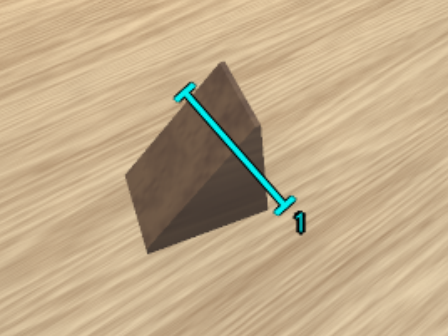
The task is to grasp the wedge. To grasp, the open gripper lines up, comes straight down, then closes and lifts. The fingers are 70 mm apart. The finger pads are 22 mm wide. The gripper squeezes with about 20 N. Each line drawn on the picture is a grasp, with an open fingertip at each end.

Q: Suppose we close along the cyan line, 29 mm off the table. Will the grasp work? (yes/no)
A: yes
